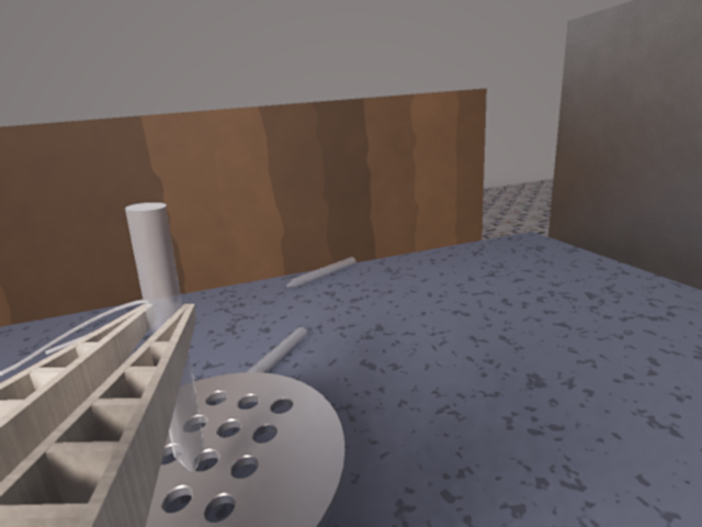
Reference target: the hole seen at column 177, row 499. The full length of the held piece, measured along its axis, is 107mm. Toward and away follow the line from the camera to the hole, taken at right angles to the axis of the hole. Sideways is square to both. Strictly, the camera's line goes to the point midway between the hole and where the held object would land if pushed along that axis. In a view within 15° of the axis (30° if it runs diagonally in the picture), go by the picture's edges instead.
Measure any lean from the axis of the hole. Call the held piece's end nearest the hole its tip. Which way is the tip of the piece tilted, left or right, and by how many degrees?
Left, 4 degrees
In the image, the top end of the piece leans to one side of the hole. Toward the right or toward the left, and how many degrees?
Toward the right, 4°
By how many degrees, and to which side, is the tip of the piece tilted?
4° to the left
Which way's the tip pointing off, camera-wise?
Away from the camera.
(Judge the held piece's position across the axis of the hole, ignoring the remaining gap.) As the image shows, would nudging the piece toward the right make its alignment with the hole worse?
Yes
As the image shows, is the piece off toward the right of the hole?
Yes
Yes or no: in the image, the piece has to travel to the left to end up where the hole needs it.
Yes
